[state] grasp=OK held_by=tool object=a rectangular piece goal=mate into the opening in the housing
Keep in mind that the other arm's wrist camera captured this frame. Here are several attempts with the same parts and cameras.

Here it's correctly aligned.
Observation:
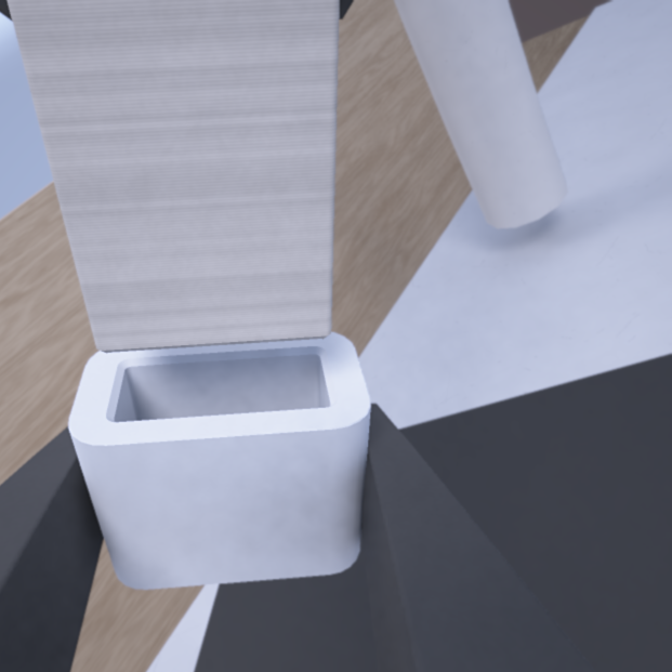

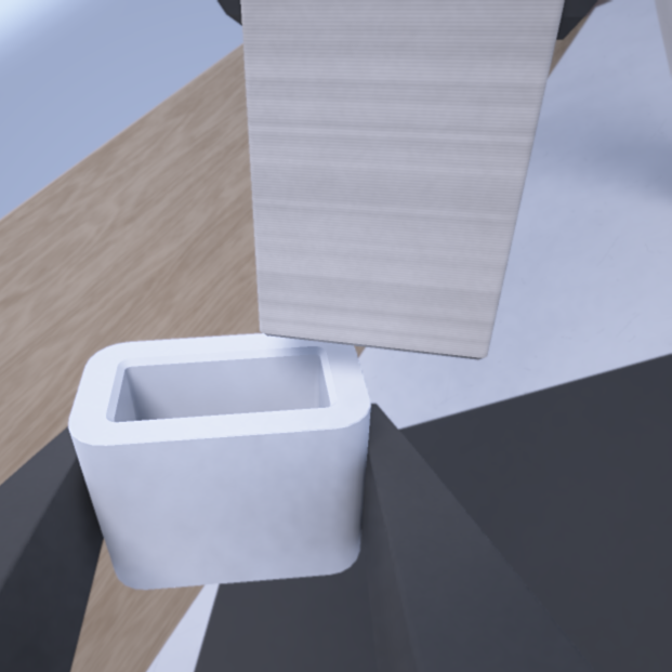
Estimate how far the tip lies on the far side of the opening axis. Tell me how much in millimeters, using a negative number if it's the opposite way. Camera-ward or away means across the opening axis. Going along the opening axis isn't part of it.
2.1

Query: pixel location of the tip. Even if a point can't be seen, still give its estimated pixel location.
(374, 326)

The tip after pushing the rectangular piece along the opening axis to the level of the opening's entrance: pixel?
(371, 371)

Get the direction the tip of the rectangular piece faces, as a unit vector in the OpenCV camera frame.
[0.03, 0.79, 0.61]

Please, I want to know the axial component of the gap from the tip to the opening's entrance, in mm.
8.5

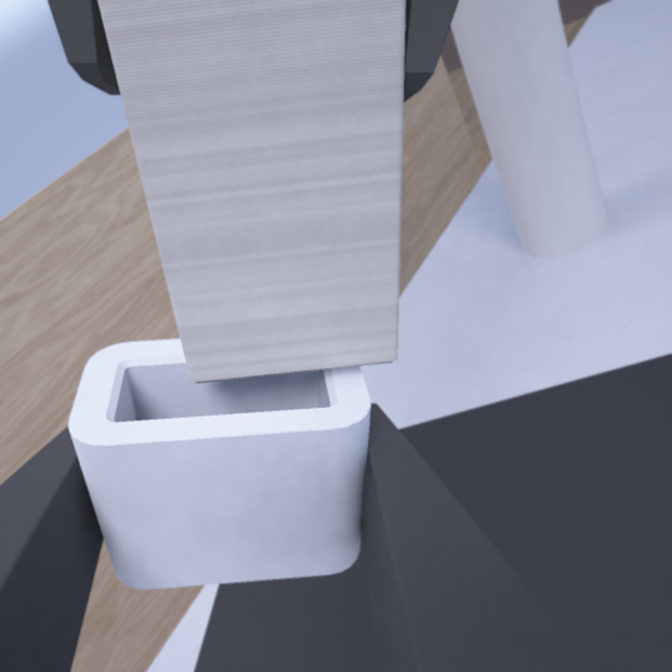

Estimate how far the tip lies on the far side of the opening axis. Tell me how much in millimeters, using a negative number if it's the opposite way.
5.3

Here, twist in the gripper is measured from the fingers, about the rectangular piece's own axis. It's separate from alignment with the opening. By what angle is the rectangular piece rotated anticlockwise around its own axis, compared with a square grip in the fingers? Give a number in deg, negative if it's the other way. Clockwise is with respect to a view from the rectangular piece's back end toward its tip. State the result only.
3

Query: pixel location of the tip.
(291, 351)

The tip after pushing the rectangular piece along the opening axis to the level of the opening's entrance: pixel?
(291, 358)

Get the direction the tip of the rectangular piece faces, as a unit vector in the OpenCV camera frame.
[0.10, 0.78, 0.62]

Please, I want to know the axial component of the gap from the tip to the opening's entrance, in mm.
1.3

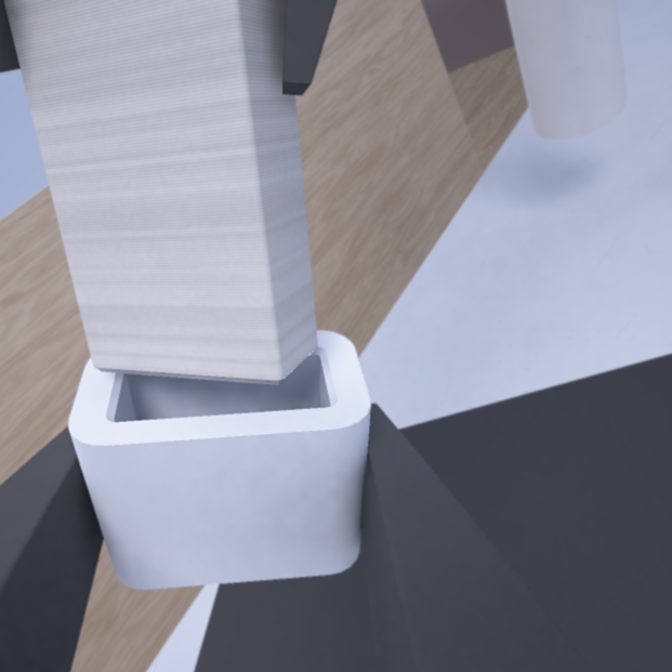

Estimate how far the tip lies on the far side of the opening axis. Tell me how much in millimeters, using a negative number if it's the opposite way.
-0.2

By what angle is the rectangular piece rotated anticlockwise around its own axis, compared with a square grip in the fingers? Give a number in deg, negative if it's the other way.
-23

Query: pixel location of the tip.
(205, 363)

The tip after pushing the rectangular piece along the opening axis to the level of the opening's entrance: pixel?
(208, 383)

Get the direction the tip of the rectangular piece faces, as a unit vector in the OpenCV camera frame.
[0.11, 0.92, 0.39]

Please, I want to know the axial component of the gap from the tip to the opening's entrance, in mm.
4.0

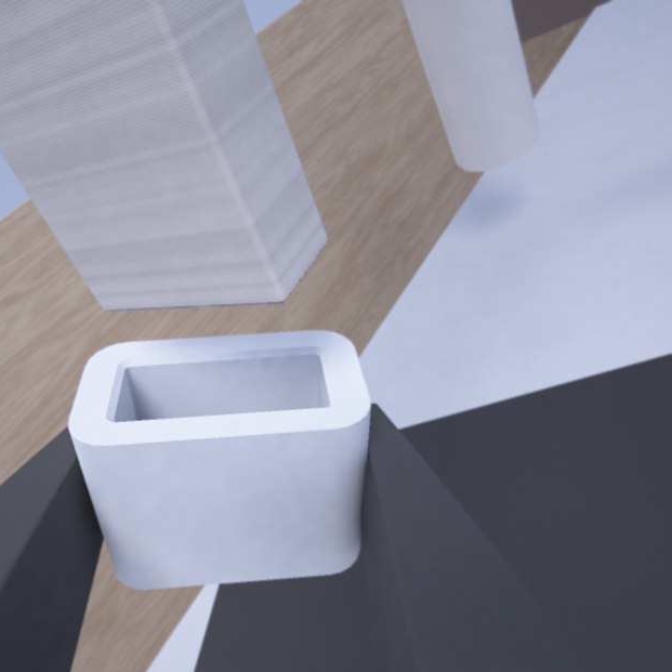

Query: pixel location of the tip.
(212, 282)

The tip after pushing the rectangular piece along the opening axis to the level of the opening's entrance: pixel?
(223, 381)

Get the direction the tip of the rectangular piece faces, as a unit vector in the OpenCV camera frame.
[0.35, 0.73, 0.59]

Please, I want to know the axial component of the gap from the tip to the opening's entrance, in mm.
17.5

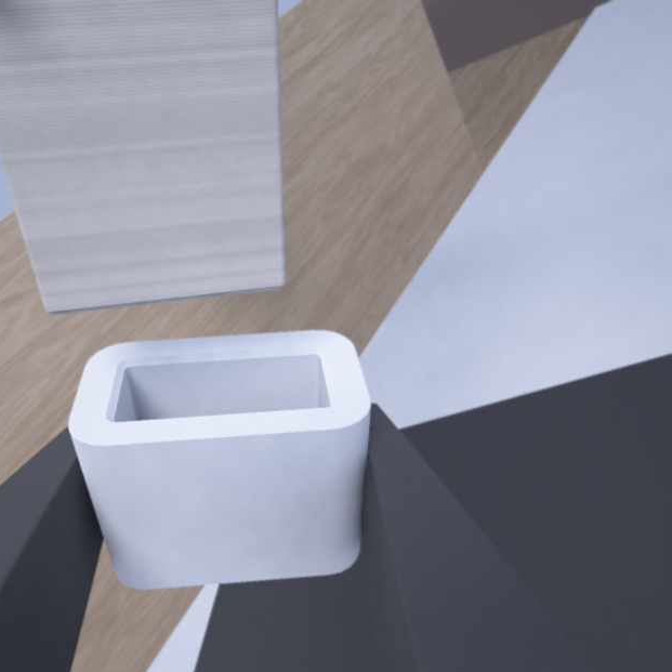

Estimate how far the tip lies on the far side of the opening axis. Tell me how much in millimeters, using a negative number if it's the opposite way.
3.5

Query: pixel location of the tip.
(168, 281)

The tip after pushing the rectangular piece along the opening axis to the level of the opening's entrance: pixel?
(182, 373)

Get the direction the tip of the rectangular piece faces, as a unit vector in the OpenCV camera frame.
[0.03, 0.79, 0.61]

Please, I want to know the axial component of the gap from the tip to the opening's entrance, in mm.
16.6

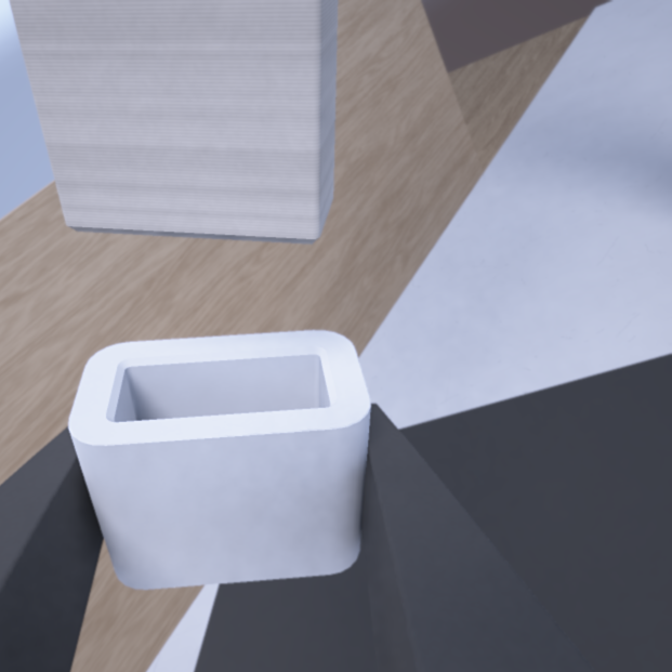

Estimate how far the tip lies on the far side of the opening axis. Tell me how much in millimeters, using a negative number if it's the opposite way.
0.0

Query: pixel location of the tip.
(204, 219)

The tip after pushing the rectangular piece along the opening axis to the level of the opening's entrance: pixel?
(222, 381)

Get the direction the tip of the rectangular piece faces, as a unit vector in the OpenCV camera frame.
[0.03, 0.79, 0.61]

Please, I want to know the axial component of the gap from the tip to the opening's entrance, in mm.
26.9
